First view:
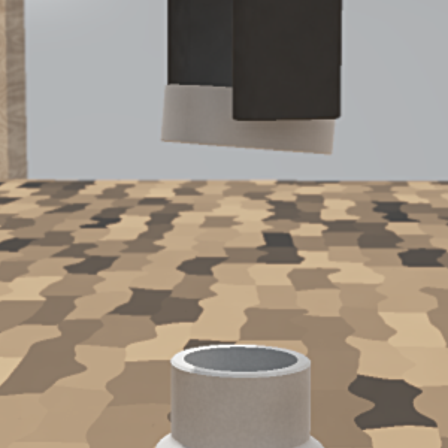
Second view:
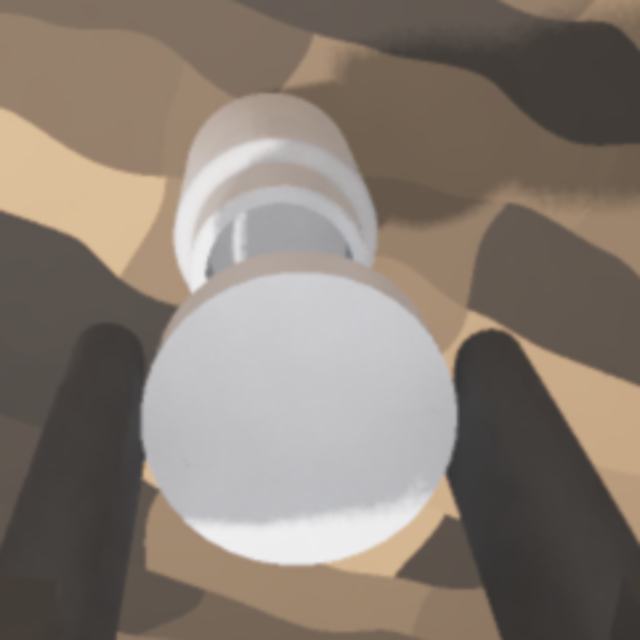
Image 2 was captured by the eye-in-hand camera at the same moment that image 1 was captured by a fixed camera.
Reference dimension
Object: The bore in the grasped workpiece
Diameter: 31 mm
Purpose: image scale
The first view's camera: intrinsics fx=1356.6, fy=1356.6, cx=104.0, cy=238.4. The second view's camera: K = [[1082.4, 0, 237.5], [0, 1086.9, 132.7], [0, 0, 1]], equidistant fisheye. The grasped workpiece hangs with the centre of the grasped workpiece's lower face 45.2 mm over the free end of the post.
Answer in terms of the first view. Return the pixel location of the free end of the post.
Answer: (240, 358)
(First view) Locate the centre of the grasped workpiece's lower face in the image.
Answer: (245, 147)
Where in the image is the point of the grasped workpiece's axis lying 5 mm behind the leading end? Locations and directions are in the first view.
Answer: (247, 123)
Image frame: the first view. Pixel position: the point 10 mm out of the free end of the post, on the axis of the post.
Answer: (240, 312)
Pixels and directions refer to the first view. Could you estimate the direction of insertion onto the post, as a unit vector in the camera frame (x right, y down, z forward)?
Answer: [0.01, 0.99, 0.13]
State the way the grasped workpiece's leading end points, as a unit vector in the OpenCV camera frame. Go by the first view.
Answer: [-0.08, 0.99, 0.08]
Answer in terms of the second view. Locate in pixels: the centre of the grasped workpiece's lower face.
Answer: (297, 391)
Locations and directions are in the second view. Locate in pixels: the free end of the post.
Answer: (280, 275)
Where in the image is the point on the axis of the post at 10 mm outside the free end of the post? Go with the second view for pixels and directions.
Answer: (282, 297)
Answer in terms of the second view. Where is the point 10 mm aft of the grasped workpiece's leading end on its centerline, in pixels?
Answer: (299, 420)
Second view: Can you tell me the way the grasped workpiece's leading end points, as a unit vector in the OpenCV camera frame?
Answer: [0.03, -0.11, 0.99]
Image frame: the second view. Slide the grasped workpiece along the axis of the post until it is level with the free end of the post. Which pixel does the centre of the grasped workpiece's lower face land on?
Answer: (283, 271)
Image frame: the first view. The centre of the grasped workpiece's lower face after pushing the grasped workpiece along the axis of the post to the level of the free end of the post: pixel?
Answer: (244, 359)
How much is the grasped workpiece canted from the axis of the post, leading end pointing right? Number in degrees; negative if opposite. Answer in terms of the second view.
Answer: +0.9
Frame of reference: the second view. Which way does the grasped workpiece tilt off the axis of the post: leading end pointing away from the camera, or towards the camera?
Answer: Away
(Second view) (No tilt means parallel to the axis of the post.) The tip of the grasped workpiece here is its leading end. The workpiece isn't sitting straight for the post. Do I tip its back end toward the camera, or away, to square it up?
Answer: Away
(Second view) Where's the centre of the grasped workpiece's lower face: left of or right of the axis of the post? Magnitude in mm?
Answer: Right, 0.6 mm
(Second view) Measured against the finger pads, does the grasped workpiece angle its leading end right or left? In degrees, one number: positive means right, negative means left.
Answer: +1.7
